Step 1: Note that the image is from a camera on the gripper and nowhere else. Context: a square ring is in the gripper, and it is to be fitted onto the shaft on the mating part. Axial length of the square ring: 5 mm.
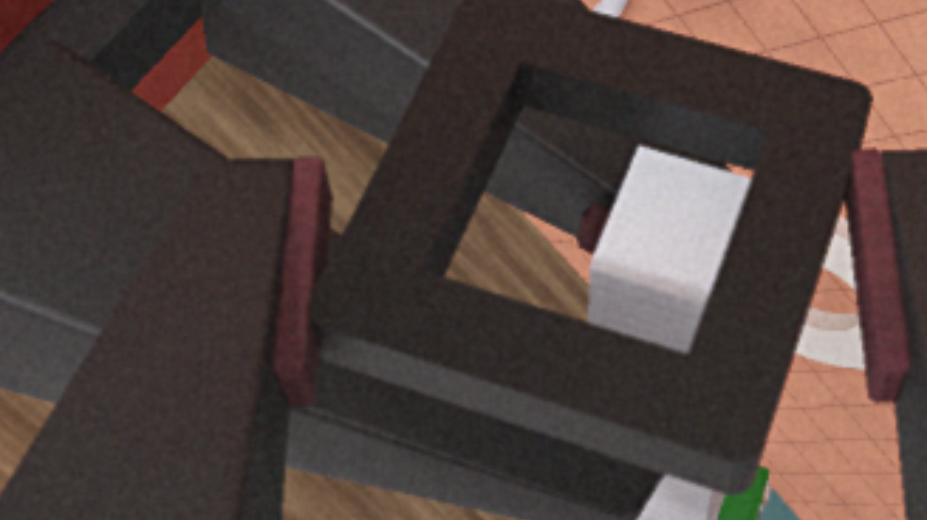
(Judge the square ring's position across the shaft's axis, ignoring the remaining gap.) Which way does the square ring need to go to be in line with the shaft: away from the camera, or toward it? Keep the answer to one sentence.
It needs to go away from the camera.

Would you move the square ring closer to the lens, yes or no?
No

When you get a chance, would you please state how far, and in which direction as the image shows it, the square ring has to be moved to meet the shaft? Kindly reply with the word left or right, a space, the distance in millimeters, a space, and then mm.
right 6 mm

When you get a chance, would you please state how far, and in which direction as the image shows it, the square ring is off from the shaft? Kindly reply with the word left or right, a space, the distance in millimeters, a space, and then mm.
left 6 mm

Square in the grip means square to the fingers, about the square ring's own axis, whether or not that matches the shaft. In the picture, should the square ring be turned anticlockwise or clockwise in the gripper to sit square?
anticlockwise

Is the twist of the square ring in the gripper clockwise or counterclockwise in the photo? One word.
clockwise

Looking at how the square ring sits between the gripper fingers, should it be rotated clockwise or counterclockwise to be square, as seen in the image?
Counterclockwise
